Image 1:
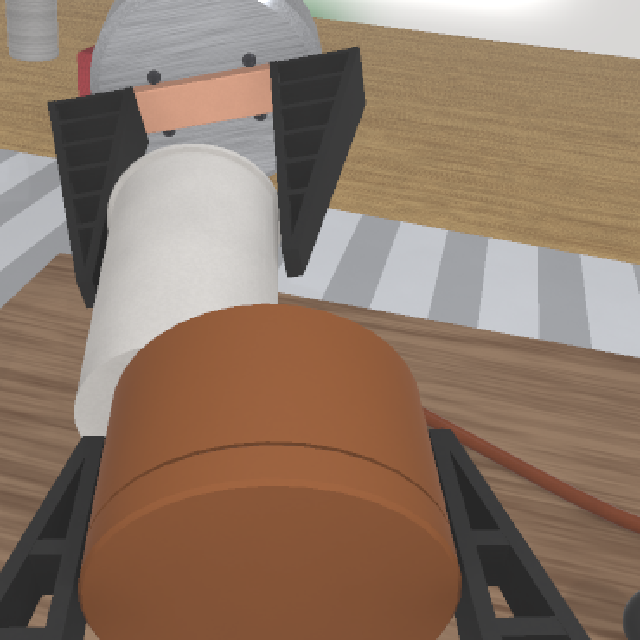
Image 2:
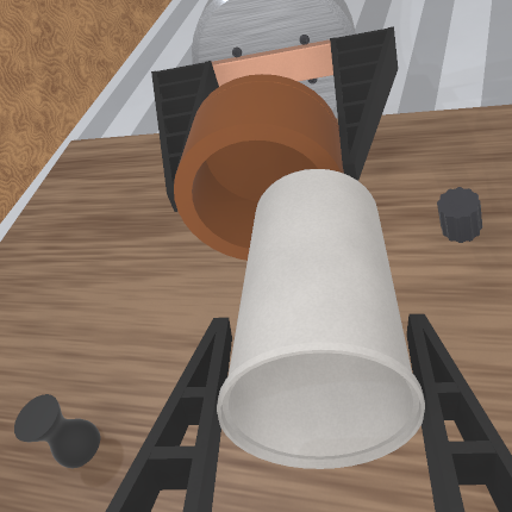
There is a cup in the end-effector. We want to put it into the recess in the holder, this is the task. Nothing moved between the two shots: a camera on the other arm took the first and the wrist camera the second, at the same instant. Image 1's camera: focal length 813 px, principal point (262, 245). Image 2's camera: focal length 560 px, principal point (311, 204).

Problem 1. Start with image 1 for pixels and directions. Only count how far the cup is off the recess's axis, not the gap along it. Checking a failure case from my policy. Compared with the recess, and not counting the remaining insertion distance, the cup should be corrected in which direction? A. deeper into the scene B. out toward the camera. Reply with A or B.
B
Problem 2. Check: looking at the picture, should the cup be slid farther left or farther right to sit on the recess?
Farther right
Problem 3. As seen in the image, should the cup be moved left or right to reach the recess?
Right
